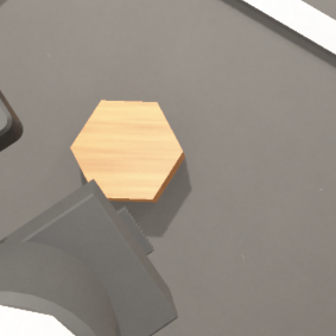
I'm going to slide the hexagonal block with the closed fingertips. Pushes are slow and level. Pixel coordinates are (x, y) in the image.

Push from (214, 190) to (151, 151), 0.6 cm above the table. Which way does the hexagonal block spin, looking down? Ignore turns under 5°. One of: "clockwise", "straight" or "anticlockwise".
anticlockwise

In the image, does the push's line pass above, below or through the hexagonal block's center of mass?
Above it

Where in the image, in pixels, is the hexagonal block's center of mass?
(129, 152)

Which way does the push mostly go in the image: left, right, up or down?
left
